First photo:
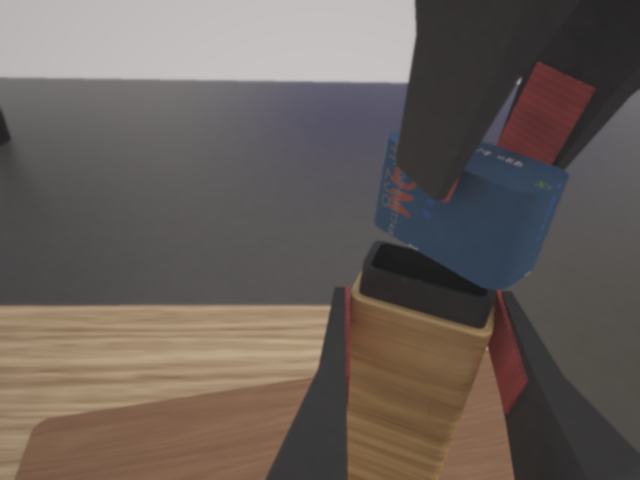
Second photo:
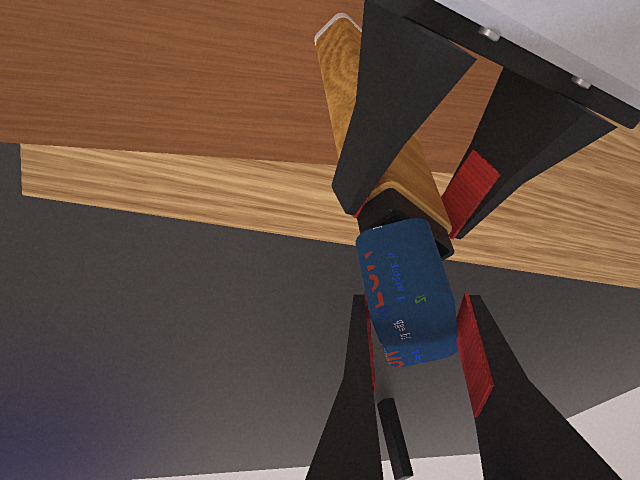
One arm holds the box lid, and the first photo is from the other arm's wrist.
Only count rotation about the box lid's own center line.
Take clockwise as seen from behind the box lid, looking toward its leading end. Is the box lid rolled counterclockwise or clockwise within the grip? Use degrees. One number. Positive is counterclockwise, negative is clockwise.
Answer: 15

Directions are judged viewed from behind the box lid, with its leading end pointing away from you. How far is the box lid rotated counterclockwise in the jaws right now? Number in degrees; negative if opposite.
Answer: 15

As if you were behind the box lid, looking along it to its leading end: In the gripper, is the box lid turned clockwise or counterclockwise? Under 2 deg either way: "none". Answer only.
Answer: counterclockwise

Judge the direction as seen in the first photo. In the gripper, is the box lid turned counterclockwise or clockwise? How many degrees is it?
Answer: 15 deg counterclockwise
